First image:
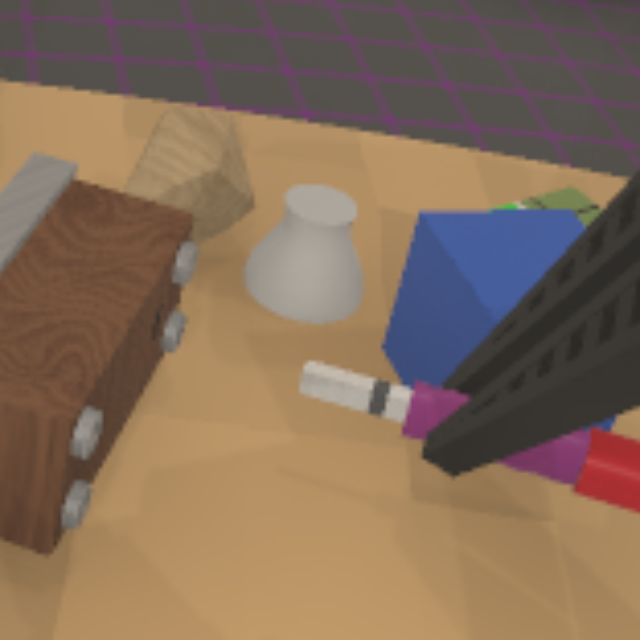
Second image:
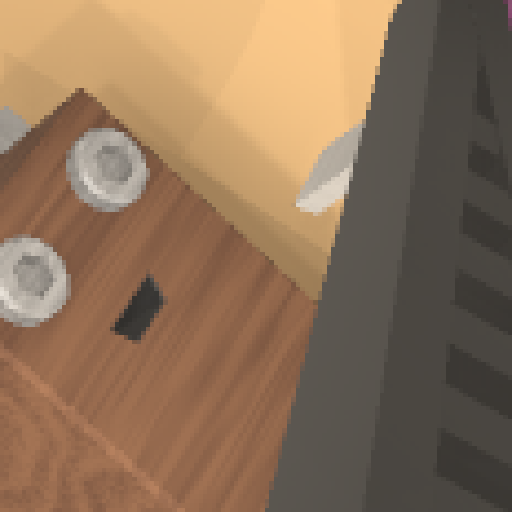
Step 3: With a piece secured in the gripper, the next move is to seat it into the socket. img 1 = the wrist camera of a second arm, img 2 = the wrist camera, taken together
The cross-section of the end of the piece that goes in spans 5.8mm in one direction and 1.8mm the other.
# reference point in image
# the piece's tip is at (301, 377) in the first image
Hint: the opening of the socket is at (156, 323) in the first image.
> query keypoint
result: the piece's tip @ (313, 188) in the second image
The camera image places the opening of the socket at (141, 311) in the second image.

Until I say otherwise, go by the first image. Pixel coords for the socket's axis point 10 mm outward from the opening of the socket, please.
(220, 343)
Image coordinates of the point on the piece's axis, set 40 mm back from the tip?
(563, 454)
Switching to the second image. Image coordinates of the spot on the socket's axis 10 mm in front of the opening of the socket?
(209, 263)
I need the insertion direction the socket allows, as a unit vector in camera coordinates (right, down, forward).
[-0.55, 0.51, 0.67]
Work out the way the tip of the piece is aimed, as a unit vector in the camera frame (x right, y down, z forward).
[-0.52, 0.49, 0.70]
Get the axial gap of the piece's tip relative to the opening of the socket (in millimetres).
22.9 mm
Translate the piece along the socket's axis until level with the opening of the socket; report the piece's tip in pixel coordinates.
(150, 301)
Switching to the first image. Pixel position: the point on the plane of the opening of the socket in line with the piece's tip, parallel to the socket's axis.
(155, 330)
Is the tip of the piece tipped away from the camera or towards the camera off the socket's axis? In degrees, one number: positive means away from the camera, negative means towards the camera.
0.8
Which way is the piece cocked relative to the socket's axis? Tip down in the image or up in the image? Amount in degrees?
down, 2.3°
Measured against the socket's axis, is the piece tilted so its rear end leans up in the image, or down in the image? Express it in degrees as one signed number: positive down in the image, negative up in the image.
-2.3
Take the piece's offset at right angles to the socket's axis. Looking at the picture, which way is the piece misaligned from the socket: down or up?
Down
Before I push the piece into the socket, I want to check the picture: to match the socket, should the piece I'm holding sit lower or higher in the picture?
higher
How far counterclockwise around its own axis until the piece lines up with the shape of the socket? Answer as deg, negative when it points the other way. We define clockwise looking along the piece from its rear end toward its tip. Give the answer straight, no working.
-4.1
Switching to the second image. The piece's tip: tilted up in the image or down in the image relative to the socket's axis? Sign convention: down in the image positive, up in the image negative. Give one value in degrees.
0.1
